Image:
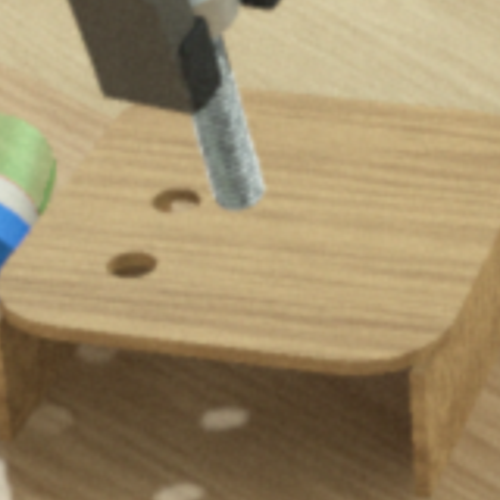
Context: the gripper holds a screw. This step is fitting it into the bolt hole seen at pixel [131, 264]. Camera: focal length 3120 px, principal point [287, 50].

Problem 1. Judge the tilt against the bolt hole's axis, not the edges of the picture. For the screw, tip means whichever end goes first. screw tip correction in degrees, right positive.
-8
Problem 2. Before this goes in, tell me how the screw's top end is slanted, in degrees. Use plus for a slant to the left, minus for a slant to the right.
+8°
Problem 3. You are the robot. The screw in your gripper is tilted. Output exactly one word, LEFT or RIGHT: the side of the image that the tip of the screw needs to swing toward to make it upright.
LEFT
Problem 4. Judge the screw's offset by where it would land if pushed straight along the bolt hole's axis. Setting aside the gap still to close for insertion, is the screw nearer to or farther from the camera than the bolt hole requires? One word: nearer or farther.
nearer
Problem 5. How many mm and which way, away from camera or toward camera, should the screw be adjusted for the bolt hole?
30.4 mm away from the camera.
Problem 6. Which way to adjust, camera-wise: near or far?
Far.
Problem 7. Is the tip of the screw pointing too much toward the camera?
No
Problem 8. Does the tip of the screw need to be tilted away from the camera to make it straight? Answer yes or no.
no
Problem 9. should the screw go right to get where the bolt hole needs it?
no
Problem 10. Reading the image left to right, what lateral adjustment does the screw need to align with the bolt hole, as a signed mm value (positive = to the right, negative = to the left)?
-22.6 mm
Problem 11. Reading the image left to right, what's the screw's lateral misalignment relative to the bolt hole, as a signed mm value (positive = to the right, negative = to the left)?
+22.6 mm
